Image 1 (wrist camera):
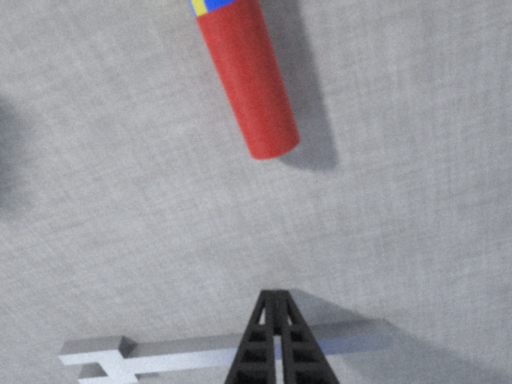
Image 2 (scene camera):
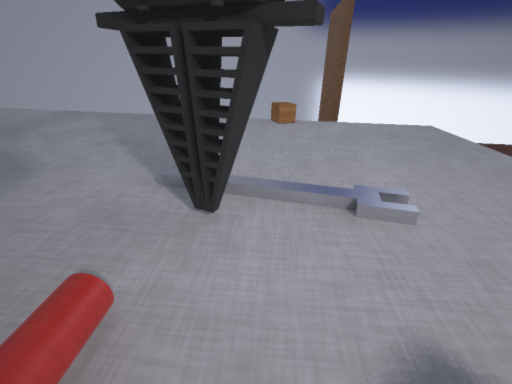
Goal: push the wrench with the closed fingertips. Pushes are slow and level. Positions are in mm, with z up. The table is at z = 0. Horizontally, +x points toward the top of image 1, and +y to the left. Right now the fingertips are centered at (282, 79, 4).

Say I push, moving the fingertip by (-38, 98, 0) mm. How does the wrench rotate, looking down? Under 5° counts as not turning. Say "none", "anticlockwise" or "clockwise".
none
